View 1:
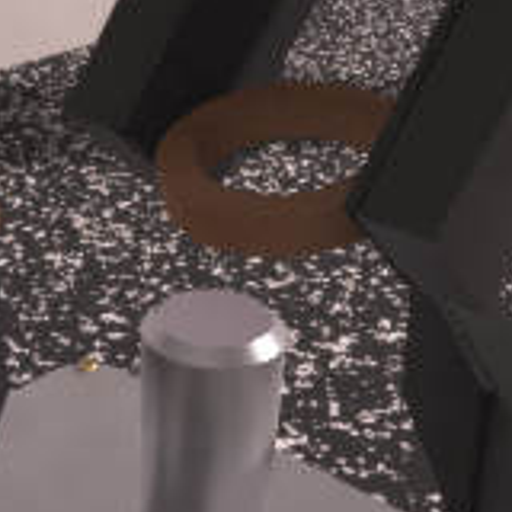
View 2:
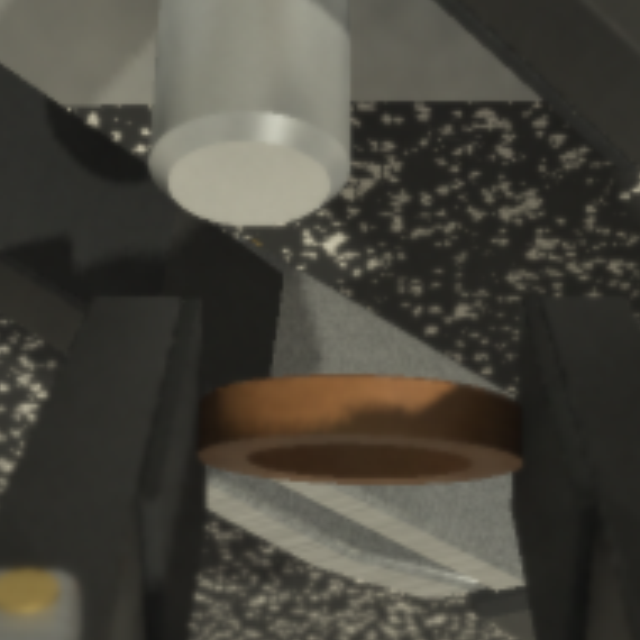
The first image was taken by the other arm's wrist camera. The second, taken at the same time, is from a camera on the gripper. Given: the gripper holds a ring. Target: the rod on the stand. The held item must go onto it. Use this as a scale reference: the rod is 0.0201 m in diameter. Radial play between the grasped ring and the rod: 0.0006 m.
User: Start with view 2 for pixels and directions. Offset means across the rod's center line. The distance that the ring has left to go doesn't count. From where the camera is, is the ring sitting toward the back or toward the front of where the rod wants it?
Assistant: back
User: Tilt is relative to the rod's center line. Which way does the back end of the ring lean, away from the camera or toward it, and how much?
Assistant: Away from the camera, 13.9 degrees.
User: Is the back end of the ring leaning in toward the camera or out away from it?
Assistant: away
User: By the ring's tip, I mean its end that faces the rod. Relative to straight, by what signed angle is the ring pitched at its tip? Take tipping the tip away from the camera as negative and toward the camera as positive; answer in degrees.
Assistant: +13.9°
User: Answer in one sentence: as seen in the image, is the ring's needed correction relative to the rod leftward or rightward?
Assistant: Its needed correction is leftward.
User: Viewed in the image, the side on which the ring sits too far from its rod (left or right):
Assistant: Right
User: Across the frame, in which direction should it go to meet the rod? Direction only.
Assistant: left
